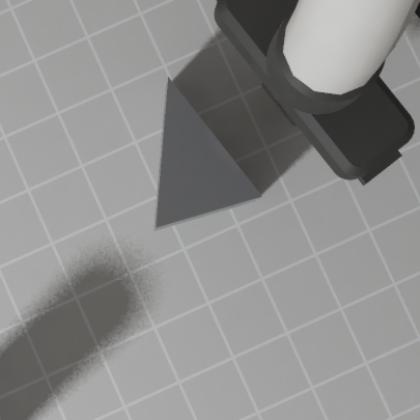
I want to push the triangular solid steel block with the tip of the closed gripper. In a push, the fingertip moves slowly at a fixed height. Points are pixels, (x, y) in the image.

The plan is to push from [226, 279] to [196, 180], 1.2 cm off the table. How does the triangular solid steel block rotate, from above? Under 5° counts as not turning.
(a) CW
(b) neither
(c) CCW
b
